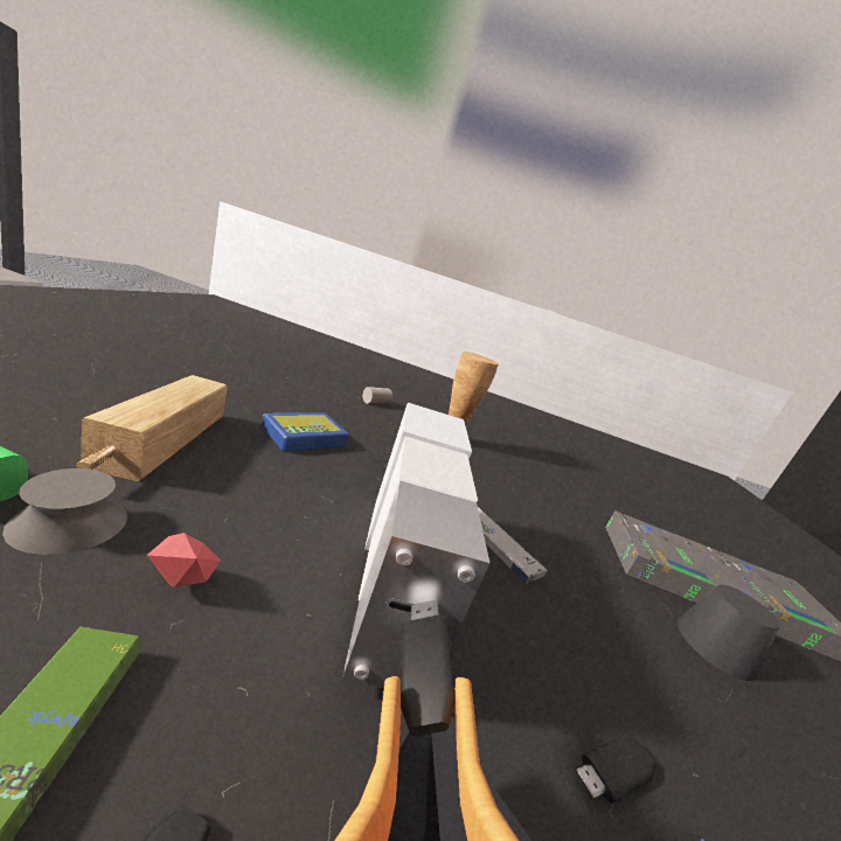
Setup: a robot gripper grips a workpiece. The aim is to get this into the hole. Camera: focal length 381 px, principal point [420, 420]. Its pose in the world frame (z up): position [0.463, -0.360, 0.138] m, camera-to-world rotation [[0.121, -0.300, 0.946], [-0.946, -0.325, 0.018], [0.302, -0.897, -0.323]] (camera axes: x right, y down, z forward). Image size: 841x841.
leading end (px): [424, 604]
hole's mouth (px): [402, 607]
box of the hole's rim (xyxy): [388, 601, 415, 612]
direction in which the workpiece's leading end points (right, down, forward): [-0.02, -0.35, 0.94]
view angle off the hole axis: 46 degrees
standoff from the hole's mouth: 0.3 mm
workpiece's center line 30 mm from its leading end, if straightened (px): [423, 704]
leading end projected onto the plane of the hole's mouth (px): [424, 604]
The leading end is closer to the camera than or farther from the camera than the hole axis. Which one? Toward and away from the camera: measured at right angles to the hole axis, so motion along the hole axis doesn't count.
closer
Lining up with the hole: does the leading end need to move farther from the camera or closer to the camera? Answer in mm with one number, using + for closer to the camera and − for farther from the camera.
-1.7
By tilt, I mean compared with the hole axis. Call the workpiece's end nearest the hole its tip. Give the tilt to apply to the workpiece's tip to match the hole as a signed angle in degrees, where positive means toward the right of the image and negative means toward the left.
+2°
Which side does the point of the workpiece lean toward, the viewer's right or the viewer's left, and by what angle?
The viewer's left, 2°
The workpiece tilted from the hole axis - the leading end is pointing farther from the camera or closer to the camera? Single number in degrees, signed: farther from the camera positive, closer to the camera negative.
-1
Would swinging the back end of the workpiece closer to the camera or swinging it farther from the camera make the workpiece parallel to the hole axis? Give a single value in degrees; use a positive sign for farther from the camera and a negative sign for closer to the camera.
-1
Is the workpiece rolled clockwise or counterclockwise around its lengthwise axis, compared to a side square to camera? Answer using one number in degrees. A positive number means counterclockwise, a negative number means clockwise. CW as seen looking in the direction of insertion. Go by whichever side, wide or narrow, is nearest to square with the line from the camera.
12
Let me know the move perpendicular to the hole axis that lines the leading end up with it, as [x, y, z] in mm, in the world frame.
[-0.7, 6.2, -3.4]
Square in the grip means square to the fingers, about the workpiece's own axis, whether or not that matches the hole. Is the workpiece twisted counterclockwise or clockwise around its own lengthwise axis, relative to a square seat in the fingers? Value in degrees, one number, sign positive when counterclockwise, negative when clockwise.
14
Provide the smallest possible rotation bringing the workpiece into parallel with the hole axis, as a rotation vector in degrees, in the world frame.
[0, 0, -2]
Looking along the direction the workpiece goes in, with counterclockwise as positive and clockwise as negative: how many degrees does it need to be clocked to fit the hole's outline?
-32°
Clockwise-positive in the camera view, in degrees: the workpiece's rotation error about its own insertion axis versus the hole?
-32°
